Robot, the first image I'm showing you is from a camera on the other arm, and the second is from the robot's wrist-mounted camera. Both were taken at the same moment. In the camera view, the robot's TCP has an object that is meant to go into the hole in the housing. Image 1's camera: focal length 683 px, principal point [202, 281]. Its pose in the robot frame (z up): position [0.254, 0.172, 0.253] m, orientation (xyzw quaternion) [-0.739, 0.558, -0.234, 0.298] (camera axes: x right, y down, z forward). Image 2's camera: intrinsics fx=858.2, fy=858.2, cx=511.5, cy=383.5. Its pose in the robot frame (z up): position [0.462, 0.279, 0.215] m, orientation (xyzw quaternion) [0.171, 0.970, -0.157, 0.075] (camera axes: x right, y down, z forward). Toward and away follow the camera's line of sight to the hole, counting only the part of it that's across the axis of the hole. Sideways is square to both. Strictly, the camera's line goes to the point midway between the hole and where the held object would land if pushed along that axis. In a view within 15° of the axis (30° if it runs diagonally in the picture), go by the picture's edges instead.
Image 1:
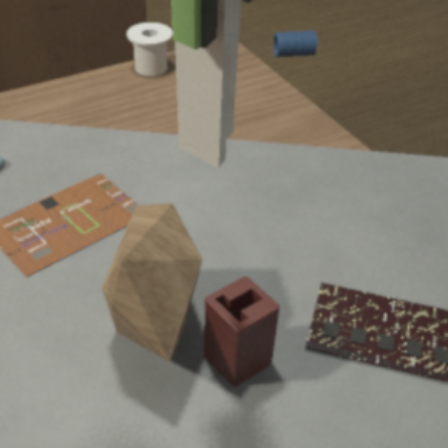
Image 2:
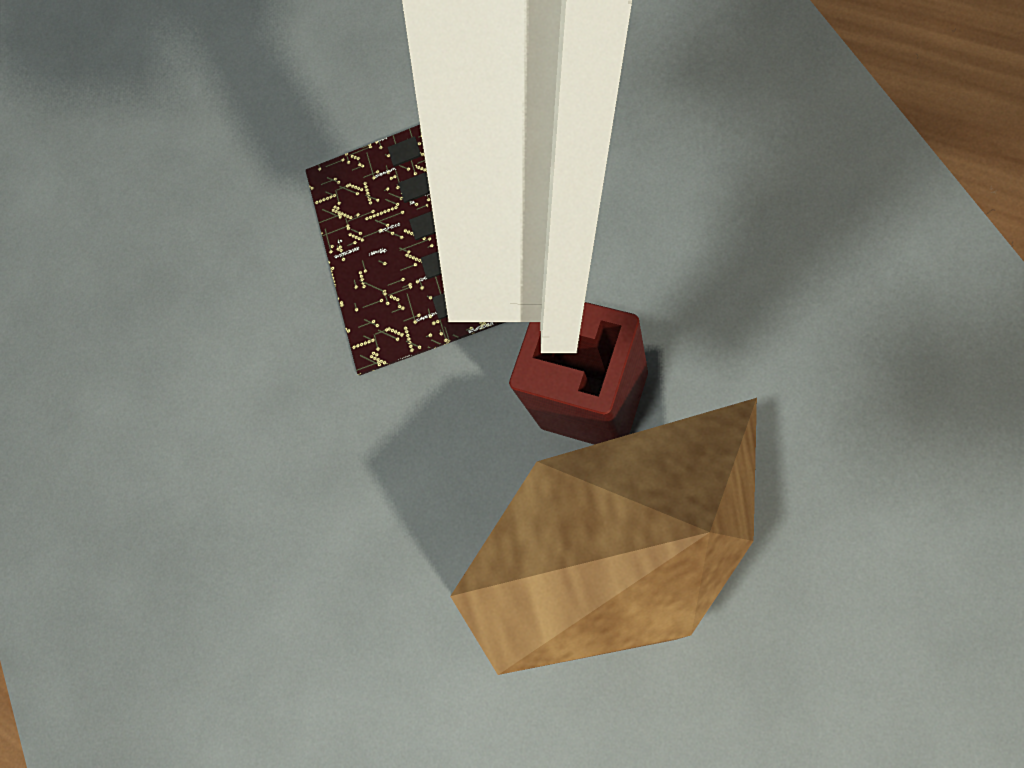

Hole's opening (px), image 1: [242, 301]
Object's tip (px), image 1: [211, 142]
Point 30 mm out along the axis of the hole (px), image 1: [246, 254]
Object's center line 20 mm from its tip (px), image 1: [212, 104]
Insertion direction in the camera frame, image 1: [-0.01, 0.70, 0.71]
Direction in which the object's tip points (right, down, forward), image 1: [-0.01, 0.52, 0.86]
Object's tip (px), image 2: [512, 296]
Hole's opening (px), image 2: [573, 351]
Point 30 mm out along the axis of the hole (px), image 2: [554, 305]
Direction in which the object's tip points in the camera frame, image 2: [0.00, 0.40, 0.92]
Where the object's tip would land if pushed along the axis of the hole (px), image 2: [580, 425]
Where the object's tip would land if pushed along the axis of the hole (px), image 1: [207, 287]

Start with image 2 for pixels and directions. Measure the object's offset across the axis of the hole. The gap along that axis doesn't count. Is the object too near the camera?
Yes

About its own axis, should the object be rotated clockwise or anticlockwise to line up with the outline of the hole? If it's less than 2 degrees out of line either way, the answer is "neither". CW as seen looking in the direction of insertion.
Clockwise

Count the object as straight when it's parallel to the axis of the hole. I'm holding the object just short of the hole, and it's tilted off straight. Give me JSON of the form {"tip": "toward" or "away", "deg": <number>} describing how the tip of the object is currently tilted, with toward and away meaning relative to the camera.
{"tip": "toward", "deg": 2}

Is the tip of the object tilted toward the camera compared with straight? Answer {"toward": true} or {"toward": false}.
{"toward": true}

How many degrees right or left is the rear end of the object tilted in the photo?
13° right.

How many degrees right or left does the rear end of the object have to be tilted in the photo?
13° left.

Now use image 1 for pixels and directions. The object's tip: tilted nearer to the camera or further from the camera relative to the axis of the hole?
Further

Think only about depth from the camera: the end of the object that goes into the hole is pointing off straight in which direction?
Away from the camera
